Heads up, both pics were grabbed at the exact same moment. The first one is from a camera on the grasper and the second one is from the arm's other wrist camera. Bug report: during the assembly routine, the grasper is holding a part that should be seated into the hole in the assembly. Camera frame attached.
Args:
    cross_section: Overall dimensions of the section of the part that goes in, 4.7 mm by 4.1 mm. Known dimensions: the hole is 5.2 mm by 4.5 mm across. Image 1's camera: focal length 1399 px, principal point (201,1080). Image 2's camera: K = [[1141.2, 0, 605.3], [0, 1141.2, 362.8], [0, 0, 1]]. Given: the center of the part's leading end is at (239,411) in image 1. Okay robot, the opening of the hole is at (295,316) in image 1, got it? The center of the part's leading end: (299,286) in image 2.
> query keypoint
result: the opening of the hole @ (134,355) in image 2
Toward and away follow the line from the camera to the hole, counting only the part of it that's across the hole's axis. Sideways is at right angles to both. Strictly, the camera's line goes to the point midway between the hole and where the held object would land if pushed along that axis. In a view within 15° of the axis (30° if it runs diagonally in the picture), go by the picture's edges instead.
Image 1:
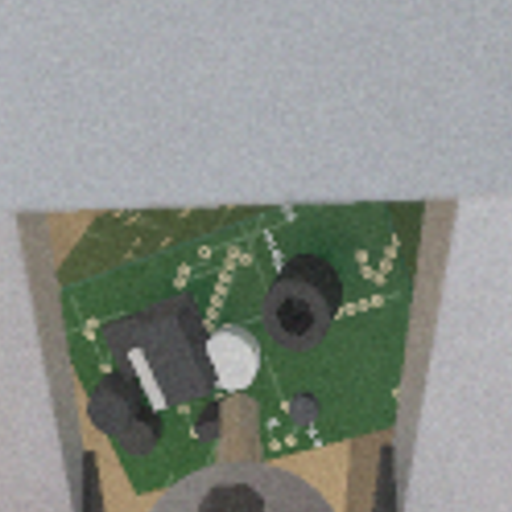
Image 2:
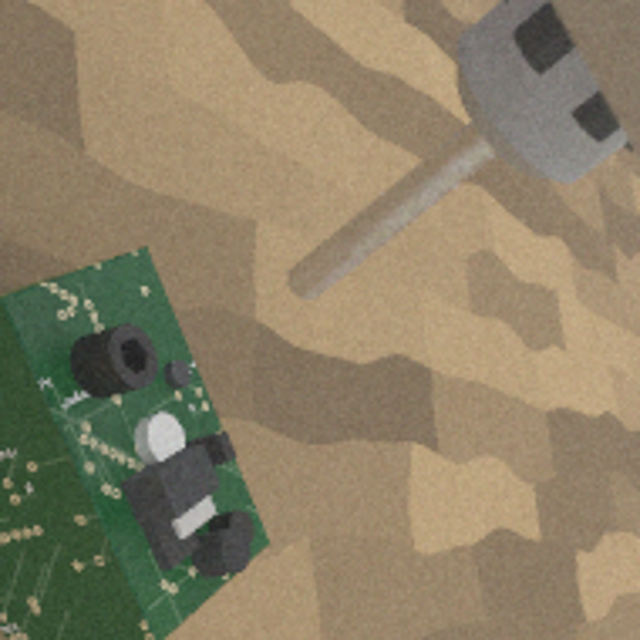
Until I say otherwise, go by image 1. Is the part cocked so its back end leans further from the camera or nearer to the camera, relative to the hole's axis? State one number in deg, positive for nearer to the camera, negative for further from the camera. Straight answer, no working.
16

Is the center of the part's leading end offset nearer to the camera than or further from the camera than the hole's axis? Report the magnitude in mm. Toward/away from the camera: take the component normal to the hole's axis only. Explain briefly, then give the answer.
Image 1: tip at (239,411), hole at (295,316)
Image 2: tip at (299,286), hole at (134,355)
Let g be the gap along the axis, d the offset away from image 1's camera, and s the offset to the right in image 1
s ≈ -0.6 mm
In image 1 it looks 11.1 mm out along the axis: 0.51 g + 0.86 d = 11.1
In image 2 it looks 20.3 mm out along the axis: 0.78 g + 0.46 d + 0.43 s = 20.3
Solving: g = 28.8 mm, d = -4.2 mm
Answer: 4.2 mm nearer

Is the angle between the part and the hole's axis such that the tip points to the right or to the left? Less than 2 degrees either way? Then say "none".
left
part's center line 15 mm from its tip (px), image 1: (239,469)
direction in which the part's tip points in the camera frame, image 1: [0.01, -0.73, 0.68]
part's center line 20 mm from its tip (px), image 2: (414,194)
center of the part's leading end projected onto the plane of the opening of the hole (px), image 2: (110,342)
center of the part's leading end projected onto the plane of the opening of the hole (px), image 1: (307,284)

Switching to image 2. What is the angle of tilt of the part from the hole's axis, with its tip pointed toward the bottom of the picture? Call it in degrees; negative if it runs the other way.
19

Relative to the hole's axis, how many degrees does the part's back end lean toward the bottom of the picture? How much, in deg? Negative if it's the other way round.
-19
